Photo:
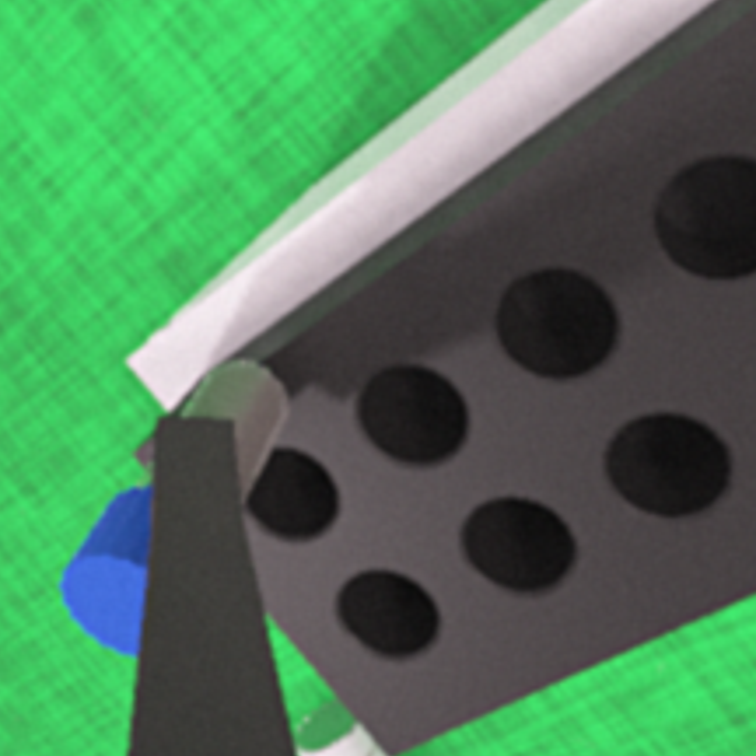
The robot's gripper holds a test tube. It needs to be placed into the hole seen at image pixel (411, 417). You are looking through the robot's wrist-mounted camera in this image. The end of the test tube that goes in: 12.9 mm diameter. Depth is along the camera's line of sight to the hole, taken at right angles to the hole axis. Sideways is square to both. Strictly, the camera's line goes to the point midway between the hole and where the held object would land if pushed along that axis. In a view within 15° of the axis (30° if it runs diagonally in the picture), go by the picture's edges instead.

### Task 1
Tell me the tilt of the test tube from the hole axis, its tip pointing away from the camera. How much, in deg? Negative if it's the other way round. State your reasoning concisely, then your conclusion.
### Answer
If it were straight, the test tube would be seen about 32° from end-on
It's seen about 42° from end-on
Its back end leans 42 - 32 = 10° away from the camera, so its tip points towards the camera
Answer: -10
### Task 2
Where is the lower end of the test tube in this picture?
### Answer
[248, 394]
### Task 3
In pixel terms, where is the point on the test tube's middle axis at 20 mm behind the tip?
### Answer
[196, 484]
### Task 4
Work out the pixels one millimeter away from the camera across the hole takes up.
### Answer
6.2
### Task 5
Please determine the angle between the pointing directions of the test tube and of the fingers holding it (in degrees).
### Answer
24
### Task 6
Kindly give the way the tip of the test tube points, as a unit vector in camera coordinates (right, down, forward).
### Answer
[0.32, -0.50, 0.81]
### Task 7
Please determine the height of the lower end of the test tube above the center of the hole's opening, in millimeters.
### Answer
4.6
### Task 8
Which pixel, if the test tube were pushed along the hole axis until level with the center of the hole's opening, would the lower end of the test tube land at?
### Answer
[258, 381]
